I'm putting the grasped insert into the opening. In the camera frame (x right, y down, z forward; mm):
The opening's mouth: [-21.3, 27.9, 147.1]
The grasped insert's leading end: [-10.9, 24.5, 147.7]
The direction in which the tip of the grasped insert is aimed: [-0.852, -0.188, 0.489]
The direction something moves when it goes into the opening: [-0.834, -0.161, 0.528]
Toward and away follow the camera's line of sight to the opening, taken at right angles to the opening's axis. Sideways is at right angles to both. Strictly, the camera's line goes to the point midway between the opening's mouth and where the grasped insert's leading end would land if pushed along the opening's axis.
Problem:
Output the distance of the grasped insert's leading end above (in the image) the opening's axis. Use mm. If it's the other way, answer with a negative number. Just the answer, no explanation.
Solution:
6.5

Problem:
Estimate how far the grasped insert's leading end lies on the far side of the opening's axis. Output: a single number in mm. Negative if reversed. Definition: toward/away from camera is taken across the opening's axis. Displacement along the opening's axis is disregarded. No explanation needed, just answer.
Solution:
4.2

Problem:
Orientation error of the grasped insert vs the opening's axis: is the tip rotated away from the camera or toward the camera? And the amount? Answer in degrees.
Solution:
Toward, 3 degrees

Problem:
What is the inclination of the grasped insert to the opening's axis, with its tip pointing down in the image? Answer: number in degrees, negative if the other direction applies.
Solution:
-1
